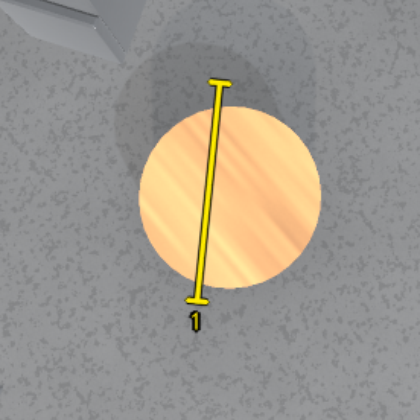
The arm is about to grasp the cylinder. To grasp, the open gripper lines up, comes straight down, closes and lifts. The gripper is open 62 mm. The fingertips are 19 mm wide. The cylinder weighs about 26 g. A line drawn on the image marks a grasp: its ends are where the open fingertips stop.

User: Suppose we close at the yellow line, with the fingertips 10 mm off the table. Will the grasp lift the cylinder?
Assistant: Yes.
